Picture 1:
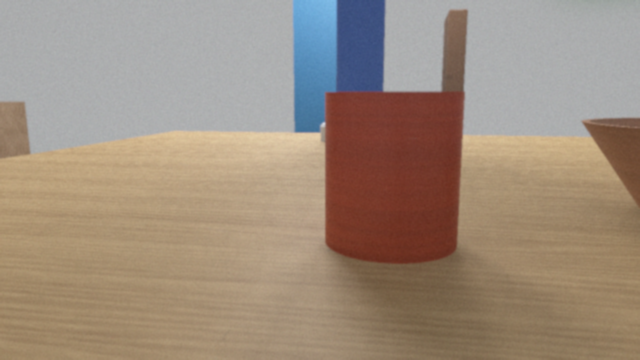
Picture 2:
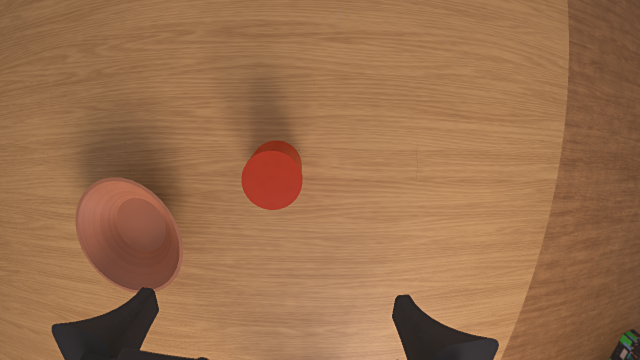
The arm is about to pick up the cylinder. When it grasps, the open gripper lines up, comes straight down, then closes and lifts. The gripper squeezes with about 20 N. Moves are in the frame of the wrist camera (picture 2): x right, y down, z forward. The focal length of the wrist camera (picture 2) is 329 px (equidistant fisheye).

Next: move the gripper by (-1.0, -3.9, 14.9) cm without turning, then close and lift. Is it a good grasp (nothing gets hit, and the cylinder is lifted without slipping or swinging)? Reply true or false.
false
